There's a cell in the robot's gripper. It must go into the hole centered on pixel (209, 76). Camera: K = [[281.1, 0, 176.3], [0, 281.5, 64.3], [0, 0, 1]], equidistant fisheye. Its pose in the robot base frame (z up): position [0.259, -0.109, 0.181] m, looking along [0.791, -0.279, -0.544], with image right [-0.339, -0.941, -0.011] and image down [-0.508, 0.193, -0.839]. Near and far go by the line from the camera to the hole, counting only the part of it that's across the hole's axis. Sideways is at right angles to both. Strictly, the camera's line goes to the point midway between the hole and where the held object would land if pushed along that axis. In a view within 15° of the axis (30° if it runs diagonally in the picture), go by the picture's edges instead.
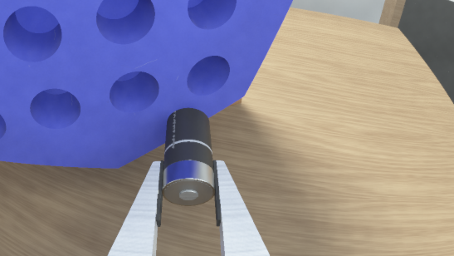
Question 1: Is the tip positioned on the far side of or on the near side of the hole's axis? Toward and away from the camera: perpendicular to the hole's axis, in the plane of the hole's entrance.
Far side

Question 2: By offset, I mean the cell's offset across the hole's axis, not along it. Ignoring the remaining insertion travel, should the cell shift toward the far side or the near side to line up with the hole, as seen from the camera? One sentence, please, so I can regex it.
It should shift toward the near side.

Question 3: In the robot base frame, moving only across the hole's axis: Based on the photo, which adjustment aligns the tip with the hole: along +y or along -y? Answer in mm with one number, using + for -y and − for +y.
+14

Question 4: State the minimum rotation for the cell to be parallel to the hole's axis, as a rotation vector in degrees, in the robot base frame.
[0, -1, 21]

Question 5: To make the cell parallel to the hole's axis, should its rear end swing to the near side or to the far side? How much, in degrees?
11 degrees to the far side

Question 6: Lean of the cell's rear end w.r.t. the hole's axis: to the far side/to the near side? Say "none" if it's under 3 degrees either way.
Near side

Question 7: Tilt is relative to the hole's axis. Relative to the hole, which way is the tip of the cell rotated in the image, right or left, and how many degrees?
Right, 18 degrees

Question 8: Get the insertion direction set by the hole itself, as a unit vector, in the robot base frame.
[1.00, 0.00, 0.00]

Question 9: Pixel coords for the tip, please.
[188, 123]

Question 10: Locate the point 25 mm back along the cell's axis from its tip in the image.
[188, 155]

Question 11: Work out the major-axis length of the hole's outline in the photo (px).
47

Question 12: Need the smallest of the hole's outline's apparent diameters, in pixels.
34

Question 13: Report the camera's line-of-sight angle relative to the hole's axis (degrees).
43

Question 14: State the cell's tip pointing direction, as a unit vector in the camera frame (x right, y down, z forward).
[0.02, -0.53, 0.85]

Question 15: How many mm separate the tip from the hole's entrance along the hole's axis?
5 mm

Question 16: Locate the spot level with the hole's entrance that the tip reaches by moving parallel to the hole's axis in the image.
[185, 118]

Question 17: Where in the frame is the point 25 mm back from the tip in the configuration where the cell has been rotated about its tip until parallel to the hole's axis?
[204, 153]

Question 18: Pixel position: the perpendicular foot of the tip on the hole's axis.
[212, 80]
